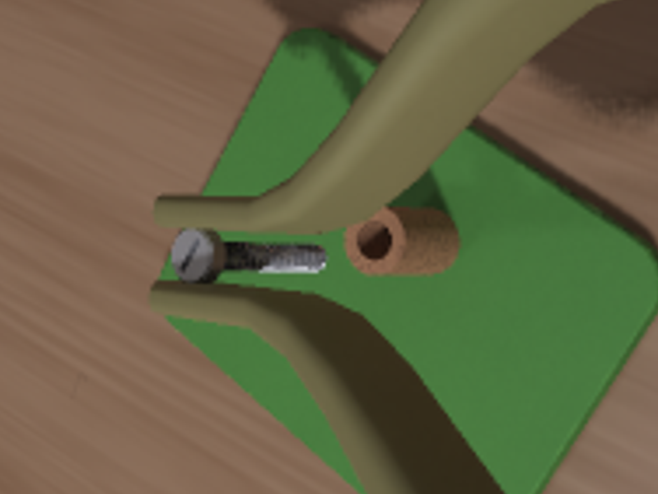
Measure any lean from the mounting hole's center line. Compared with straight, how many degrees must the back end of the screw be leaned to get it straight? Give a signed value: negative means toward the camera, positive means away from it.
-6°

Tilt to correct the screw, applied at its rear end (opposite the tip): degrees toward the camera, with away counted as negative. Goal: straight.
6°

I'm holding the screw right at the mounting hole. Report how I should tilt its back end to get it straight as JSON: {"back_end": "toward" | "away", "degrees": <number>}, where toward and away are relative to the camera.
{"back_end": "toward", "degrees": 6}

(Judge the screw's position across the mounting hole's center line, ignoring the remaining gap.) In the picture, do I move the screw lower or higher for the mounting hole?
Move it higher in the picture.

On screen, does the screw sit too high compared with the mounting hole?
No

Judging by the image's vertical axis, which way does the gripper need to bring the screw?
Up
